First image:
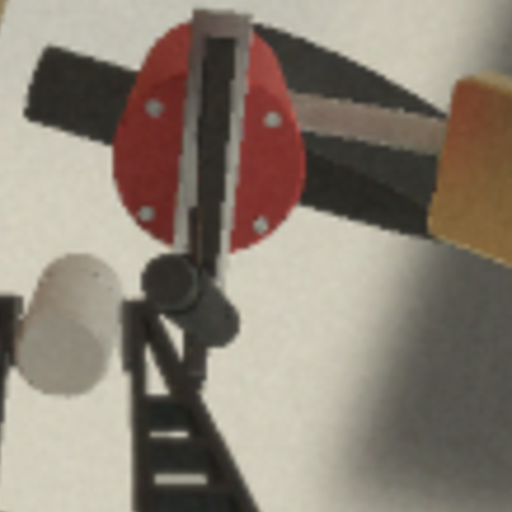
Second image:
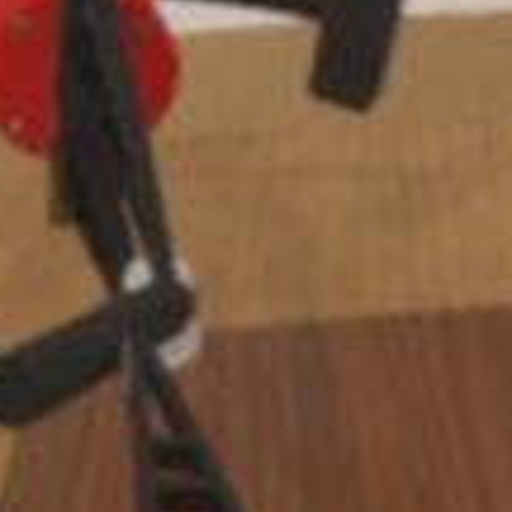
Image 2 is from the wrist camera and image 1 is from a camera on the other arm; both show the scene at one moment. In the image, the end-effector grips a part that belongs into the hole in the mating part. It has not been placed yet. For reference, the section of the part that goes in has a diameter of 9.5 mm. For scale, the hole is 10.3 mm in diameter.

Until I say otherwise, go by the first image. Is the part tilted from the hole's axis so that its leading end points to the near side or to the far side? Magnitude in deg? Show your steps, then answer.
Leading end at x=166, y=279
50 mm back along its center line: x=210, y=318
If it were straight, that would be at x=177, y=192
The difference has a component of 102.4 px to the far side
At about 4.31 px/mm, that's 102.4 / 4.31 = 23.8 mm
Its back end leans asin(23.8 / 50) = 28° that way, so its leading end points to the near side
Answer: 28° to the near side
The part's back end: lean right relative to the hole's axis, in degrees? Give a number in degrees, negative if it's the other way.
15
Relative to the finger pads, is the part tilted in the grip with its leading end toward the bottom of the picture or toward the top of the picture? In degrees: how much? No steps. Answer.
30° up
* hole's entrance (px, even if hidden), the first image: x=80, y=294
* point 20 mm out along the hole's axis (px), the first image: x=93, y=252
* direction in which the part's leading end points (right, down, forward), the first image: [-0.31, -0.09, -0.95]
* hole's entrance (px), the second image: x=164, y=338
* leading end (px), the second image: x=175, y=302
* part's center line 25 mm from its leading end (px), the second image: x=112, y=336
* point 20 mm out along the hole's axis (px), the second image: x=171, y=395
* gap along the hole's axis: 9.5 mm
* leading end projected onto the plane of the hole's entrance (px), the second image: x=172, y=277
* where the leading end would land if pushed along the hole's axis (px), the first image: x=164, y=300
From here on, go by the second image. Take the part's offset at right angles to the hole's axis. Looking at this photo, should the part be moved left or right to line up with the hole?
It should be moved left.
